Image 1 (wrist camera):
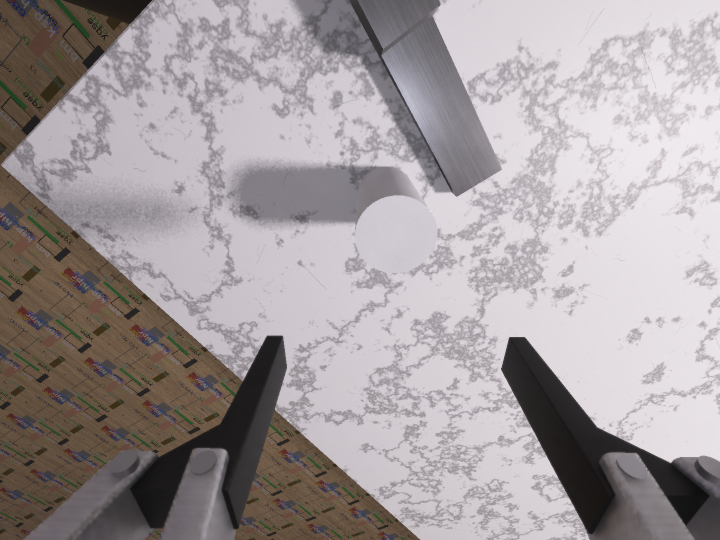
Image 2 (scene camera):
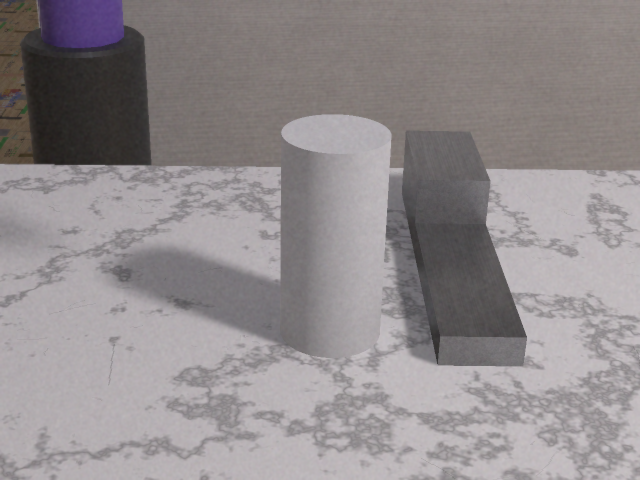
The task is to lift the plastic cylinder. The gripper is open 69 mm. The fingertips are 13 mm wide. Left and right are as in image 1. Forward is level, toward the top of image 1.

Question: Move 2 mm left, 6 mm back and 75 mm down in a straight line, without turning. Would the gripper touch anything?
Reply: No.
